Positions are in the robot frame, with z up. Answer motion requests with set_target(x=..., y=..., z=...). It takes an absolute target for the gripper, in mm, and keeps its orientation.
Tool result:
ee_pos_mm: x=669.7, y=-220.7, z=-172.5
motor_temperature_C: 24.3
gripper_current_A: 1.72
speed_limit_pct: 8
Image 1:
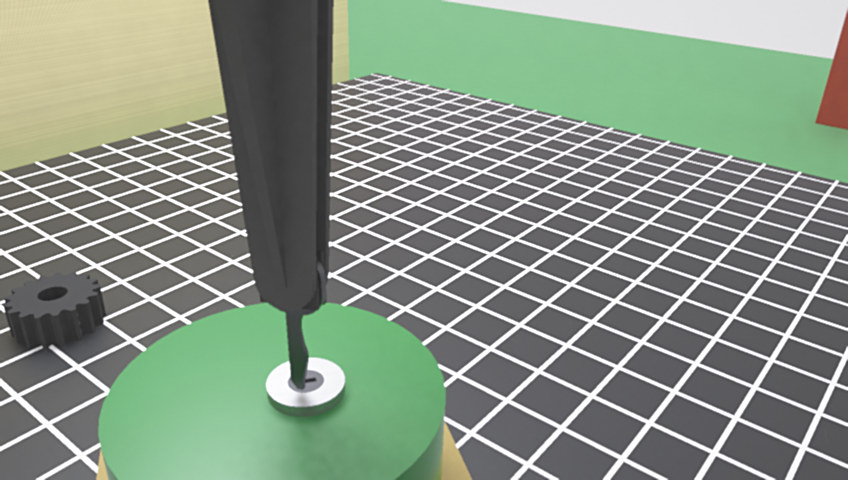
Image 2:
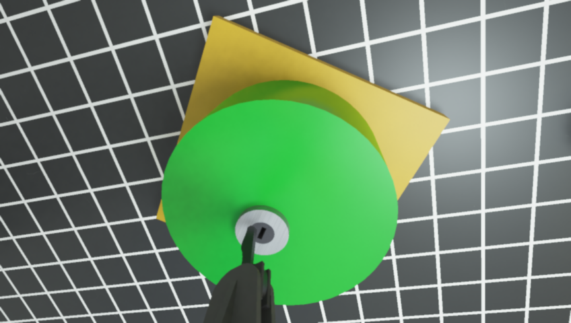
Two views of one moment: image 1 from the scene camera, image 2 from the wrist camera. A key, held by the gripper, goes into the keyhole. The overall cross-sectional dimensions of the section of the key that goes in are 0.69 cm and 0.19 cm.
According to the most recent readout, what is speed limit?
8%

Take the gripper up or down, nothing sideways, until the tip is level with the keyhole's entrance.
set_target(x=669.7, y=-220.7, z=-174.9)
